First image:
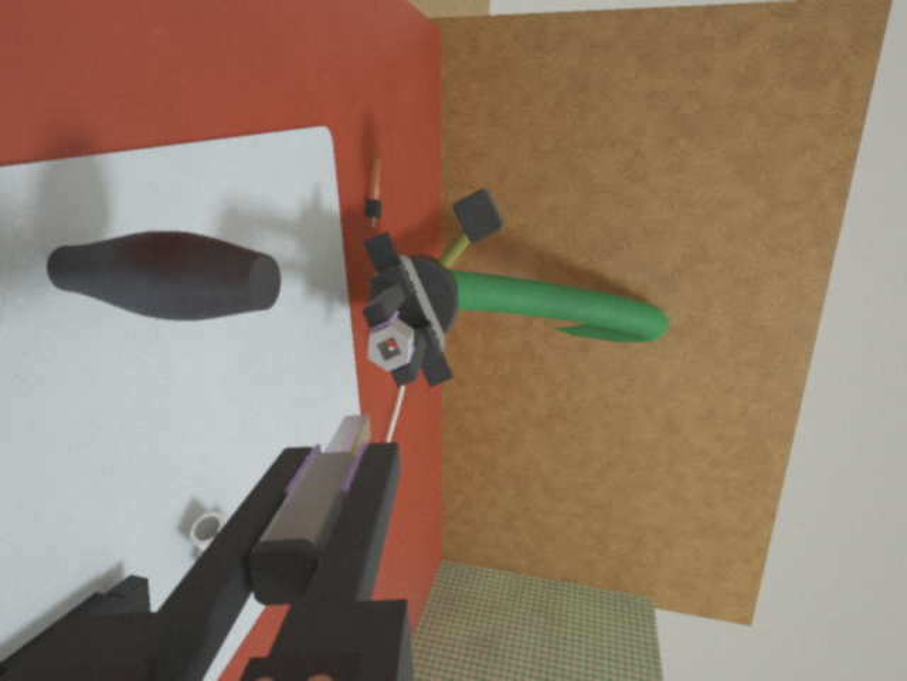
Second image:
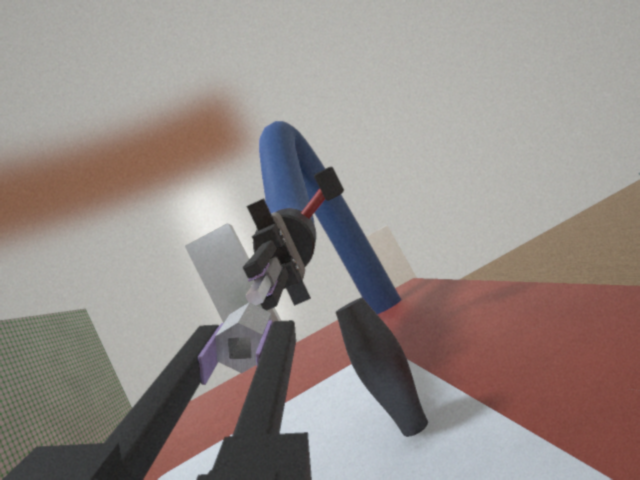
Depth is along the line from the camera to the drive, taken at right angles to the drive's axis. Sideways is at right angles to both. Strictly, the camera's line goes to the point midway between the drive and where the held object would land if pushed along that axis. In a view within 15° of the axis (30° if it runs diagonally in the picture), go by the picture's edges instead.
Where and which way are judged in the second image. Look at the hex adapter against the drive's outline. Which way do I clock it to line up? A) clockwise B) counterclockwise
B

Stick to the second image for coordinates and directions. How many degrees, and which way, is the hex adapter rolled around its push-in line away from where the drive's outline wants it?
22.0° clockwise.

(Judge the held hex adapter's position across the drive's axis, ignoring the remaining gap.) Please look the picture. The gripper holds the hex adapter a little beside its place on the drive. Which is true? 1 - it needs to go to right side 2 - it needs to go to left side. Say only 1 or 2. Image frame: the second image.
2

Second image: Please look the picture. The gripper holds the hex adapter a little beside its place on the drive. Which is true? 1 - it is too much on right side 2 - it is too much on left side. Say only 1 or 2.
1

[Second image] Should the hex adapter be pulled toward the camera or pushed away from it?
pushed
